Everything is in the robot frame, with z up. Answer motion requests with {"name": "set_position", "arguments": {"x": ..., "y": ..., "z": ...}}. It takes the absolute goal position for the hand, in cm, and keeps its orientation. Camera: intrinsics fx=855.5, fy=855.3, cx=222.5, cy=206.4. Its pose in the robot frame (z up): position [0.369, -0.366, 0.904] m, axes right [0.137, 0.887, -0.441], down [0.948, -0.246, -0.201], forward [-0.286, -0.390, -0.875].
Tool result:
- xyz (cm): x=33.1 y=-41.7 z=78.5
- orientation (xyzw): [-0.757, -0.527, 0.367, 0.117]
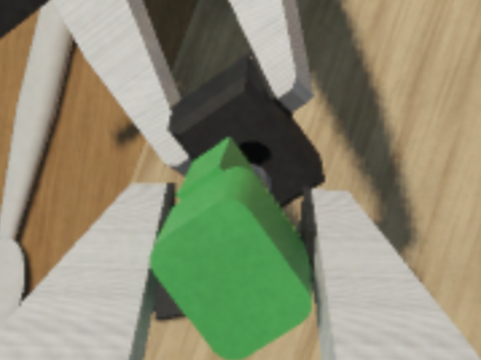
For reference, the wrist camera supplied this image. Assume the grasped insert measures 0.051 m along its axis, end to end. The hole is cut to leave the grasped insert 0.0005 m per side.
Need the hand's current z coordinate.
78.5 cm

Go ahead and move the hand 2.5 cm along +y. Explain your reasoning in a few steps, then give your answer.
Now at x=33.1 y=-41.7 z=78.5
Move by x=0.0 y=2.5 z=0.0
x: 33.1 + 0.0 = 33.1
y: -41.7 + 2.5 = -39.2
z: 78.5 + 0.0 = 78.5
Answer: {"name": "set_position", "arguments": {"x": 33.1, "y": -39.2, "z": 78.5}}

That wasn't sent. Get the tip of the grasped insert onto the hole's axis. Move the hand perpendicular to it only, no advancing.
{"name": "set_position", "arguments": {"x": 33.3, "y": -41.8, "z": 78.3}}
